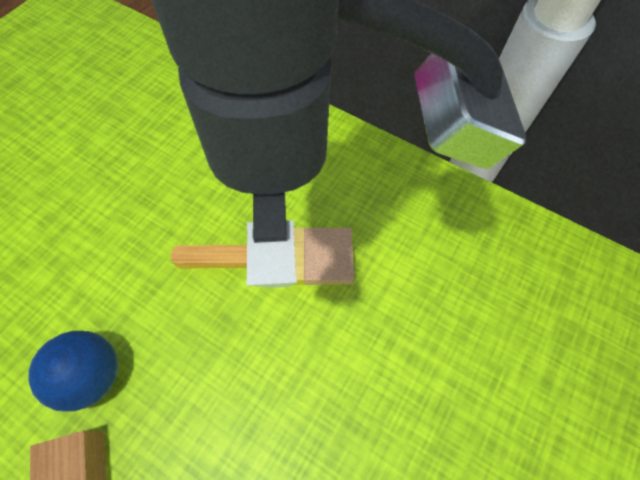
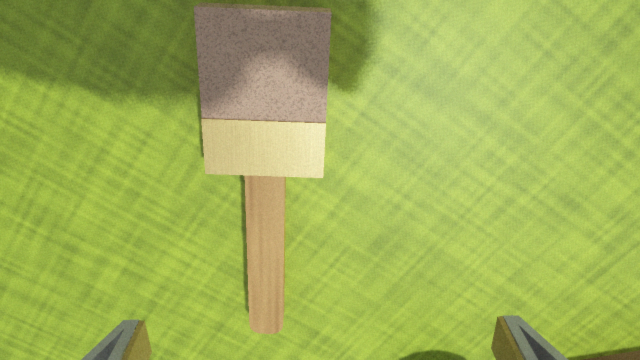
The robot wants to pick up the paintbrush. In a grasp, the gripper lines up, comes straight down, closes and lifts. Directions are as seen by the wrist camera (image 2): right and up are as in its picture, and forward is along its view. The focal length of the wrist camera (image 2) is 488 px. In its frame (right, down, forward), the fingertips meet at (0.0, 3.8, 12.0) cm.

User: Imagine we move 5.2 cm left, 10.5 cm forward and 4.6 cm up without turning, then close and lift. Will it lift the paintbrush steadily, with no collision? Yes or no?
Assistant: No
